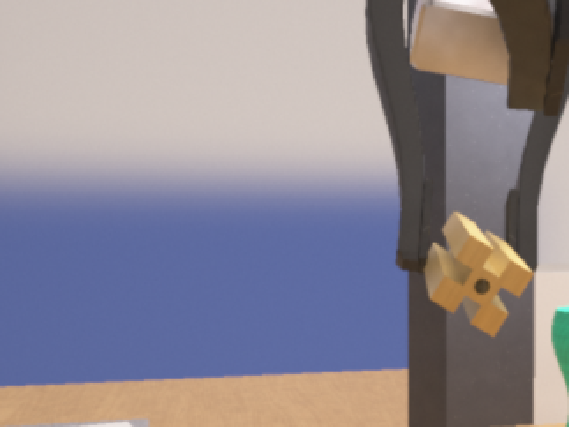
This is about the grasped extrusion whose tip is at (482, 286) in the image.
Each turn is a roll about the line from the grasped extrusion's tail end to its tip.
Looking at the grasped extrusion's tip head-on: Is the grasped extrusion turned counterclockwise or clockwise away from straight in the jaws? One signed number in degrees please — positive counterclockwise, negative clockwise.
-25.4
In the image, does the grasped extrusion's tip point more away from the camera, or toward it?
toward
